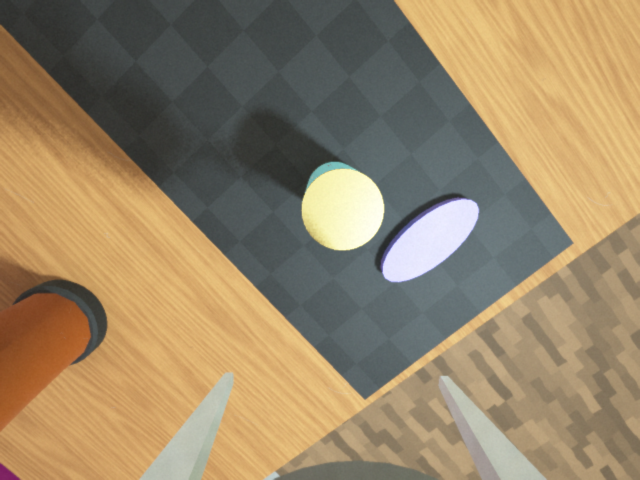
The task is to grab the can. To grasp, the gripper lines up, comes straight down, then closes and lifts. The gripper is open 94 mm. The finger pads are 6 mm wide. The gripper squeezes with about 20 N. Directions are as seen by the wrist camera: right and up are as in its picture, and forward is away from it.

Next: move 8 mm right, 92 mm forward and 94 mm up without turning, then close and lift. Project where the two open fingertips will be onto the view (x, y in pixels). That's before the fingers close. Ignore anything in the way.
(275, 194) and (410, 196)

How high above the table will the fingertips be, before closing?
113 mm

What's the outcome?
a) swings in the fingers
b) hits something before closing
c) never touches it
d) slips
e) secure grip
e

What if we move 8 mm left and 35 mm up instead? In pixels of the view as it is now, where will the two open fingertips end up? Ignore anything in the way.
(216, 300) and (422, 304)

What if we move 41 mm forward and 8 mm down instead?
(249, 366) and (416, 368)
